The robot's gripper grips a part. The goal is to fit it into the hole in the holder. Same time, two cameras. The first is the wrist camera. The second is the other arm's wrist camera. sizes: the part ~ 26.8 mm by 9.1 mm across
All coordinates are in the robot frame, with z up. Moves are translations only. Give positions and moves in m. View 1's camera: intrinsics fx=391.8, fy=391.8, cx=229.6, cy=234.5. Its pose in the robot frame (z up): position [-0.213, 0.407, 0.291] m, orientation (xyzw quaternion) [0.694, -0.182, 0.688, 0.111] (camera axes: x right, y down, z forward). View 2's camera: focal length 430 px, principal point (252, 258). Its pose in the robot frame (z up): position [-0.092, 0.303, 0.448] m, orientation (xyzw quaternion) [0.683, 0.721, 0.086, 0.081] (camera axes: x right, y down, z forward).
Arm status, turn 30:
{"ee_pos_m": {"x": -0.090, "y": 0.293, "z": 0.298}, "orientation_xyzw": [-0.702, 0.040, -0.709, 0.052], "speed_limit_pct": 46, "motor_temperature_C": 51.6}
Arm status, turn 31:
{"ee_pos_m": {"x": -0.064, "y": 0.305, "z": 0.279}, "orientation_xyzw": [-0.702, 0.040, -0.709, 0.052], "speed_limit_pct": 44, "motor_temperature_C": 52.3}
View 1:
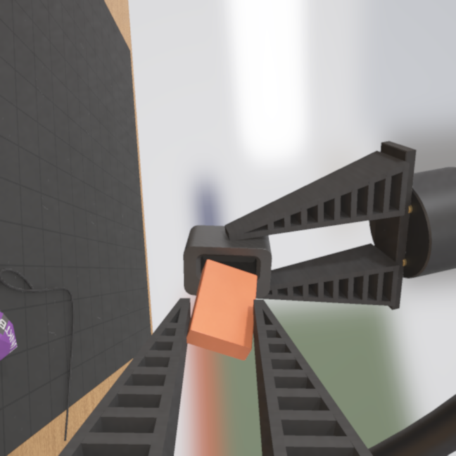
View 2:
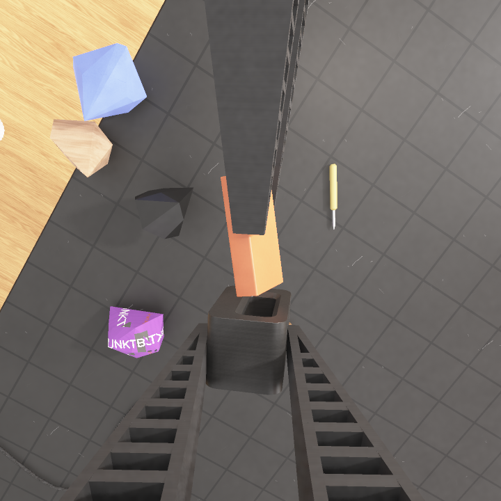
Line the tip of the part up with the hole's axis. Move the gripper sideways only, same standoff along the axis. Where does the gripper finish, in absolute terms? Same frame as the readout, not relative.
{"x": -0.064, "y": 0.305, "z": 0.278}
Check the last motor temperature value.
52.3 C
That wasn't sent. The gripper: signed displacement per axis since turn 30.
{"x": 0.026, "y": 0.012, "z": -0.019}
